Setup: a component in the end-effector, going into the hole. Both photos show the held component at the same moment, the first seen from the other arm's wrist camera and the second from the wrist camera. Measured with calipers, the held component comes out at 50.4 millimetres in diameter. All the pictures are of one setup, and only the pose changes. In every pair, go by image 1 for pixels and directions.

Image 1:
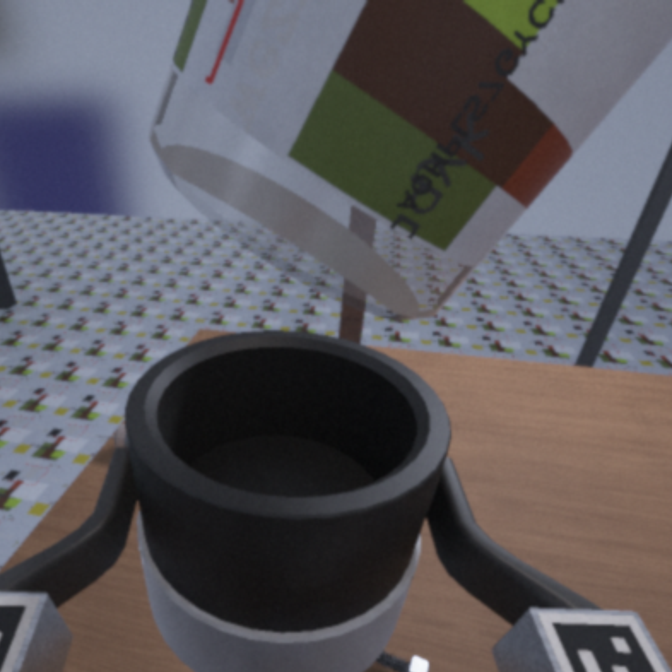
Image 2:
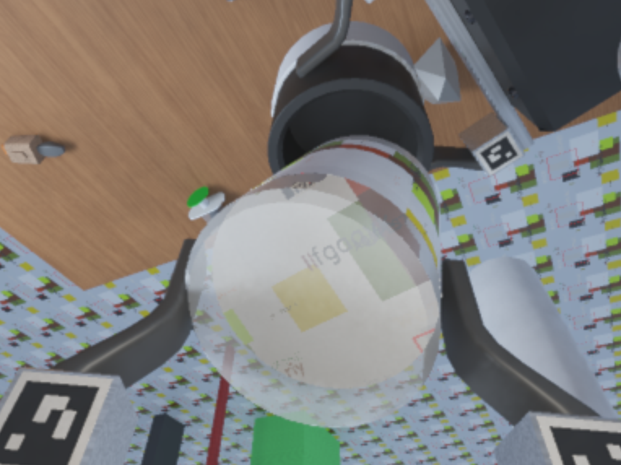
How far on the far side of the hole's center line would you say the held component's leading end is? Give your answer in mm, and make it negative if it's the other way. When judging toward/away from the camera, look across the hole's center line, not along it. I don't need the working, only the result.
-2.7
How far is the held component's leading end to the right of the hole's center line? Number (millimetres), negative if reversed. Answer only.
0.0
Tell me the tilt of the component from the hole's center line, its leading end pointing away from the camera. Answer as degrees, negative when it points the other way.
1
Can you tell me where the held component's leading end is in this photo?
[298, 227]
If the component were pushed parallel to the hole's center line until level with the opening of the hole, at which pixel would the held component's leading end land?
[285, 404]

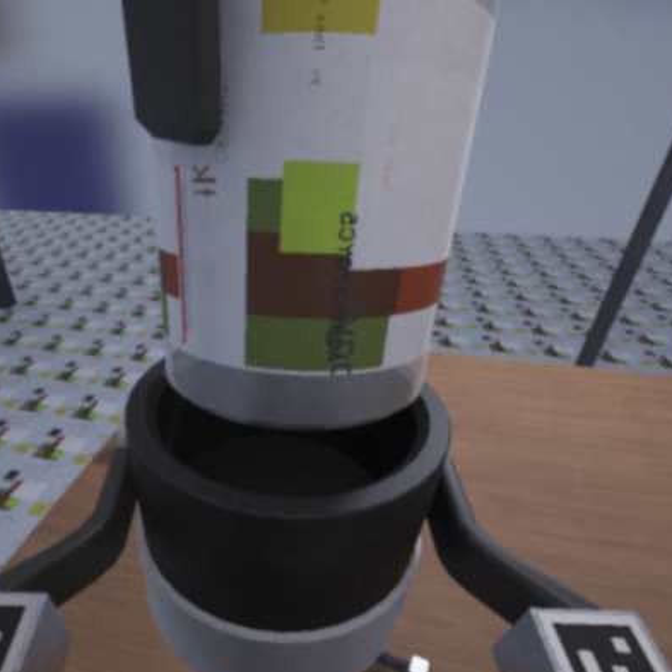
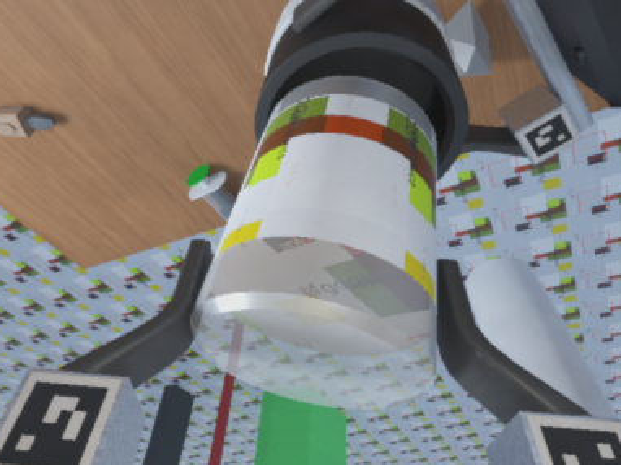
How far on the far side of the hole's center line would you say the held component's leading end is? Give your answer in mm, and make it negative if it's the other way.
2.6
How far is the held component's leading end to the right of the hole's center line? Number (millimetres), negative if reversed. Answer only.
0.8
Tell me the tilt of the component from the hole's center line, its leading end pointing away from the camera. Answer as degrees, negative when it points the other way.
-9
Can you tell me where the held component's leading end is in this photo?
[291, 375]
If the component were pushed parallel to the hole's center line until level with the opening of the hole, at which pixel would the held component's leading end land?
[290, 390]
